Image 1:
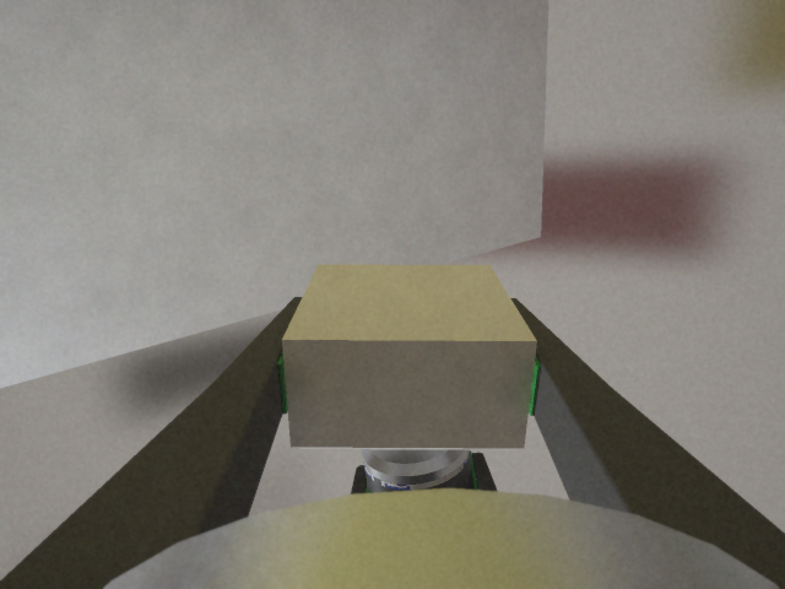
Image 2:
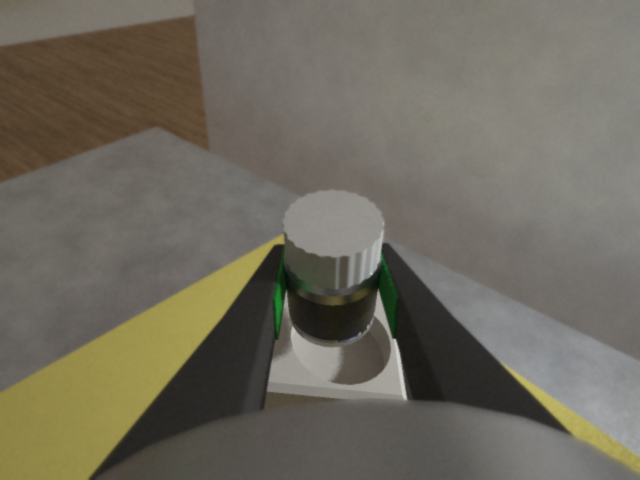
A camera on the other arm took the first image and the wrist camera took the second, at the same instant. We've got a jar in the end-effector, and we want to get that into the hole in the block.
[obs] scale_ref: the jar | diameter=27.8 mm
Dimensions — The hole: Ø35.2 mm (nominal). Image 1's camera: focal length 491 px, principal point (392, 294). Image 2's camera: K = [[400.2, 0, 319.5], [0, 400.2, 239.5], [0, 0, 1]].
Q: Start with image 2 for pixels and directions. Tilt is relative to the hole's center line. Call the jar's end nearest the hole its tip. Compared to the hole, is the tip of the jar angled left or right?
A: Right.
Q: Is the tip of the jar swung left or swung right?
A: It's swung right.
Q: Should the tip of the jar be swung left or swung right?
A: It should be swung left.
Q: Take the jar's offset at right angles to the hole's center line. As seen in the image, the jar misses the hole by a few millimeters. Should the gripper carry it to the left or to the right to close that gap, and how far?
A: To the right, 5.5 mm
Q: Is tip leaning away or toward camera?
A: away
